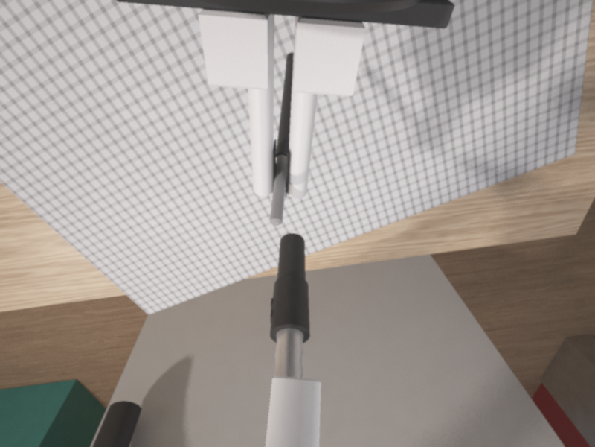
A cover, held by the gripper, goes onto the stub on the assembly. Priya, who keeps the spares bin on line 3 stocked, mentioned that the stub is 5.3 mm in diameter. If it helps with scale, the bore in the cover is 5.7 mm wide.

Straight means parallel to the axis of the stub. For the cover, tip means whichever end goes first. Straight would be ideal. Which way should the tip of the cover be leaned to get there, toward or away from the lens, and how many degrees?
Toward the lens, 21°

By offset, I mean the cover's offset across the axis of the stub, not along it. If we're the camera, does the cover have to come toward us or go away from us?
away from us

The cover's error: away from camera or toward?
Toward the camera.

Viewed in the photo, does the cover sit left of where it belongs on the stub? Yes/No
No

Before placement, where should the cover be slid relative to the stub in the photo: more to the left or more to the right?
It should be slid more to the left.
